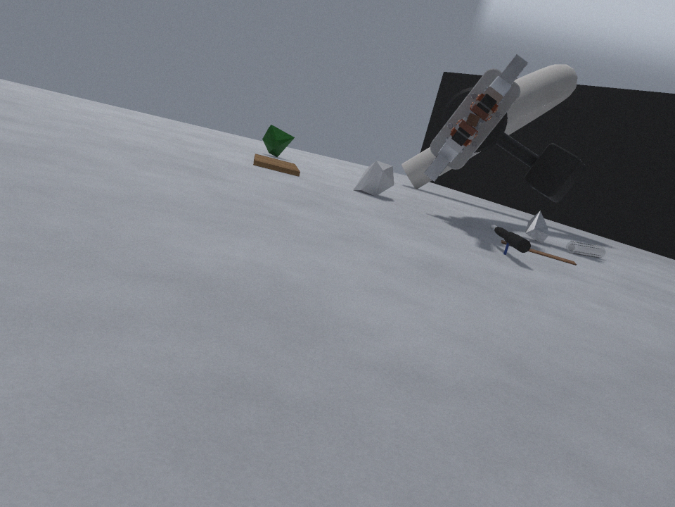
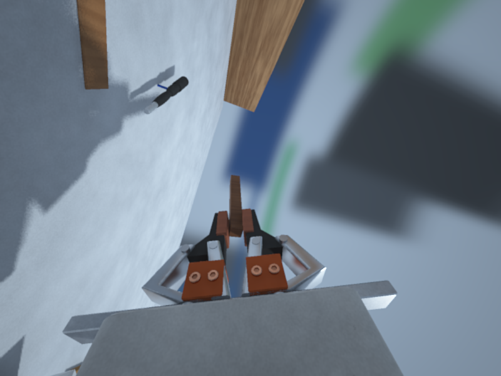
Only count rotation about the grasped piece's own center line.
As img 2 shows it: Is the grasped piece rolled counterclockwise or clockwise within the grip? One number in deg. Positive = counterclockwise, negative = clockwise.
-15.8
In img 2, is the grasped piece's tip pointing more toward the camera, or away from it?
away
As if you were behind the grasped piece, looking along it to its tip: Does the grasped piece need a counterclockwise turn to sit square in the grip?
yes
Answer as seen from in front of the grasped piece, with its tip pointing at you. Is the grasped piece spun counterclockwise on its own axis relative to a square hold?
yes
